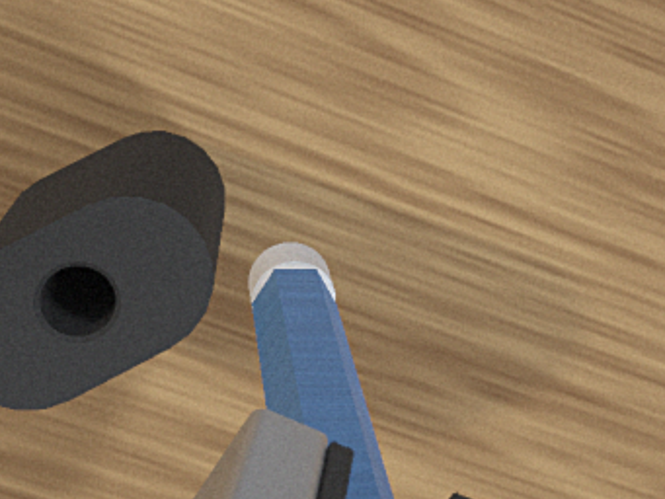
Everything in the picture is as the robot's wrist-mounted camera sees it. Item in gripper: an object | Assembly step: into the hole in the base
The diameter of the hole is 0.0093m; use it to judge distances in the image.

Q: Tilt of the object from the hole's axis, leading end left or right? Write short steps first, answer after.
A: Leading end at (288, 278)
30 mm back along its center line: (306, 360)
If it were straight, that would be at (290, 350)
The difference has a component of 15.9 px right
At about 10.79 px/mm, that's 15.9 / 10.79 = 1.5 mm
Its tail end leans asin(1.5 / 30) = 3° that way, so its leading end points left
Answer: Left
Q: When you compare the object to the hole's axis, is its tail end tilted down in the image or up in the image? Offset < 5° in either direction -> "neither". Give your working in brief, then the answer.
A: Leading end at (288, 278)
30 mm back along its center line: (306, 360)
If it were straight, that would be at (290, 350)
The difference has a component of 11.1 px down in the image
At about 10.22 px/mm, that's 11.1 / 10.22 = 1.1 mm
Its tail end leans asin(1.1 / 30) = 2° that way, so its leading end points up in the image
Answer: neither
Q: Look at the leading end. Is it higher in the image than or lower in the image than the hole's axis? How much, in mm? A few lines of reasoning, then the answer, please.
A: Leading end at (288, 278), hole at (77, 302)
Gap along the axis ≈ 37.0 mm
Pushed straight in, it lands at (287, 213)
Its miss has a component of 79.2 px up in the image
Scale that way ≈ 7.62 px/mm
Offset = 79.2 / 7.62 = 10.4 mm
Answer: Higher, 10.4 mm
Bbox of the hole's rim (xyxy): [39, 267, 115, 337]
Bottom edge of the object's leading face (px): (289, 307)
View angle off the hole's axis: 15°
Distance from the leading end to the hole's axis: 28.5 mm
